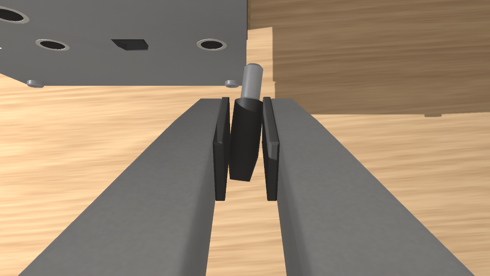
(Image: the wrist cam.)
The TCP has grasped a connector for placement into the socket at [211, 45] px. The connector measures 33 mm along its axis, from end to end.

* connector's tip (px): (254, 65)
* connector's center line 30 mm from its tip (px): (241, 168)
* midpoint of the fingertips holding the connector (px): (246, 120)
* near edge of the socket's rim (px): (211, 40)
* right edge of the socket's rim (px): (222, 45)
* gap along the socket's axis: 4.0 mm
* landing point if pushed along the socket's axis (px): (254, 52)

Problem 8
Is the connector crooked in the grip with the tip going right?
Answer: yes

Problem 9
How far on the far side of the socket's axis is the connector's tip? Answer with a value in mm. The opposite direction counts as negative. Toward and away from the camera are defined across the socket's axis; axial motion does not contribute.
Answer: 5.1

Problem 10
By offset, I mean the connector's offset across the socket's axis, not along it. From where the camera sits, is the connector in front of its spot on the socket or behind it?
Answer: behind

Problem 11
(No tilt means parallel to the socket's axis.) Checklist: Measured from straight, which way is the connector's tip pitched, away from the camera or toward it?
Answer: The tip is pitched 2.3° away from the camera.

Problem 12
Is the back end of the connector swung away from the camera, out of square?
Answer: No

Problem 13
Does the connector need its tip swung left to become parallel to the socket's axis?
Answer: yes
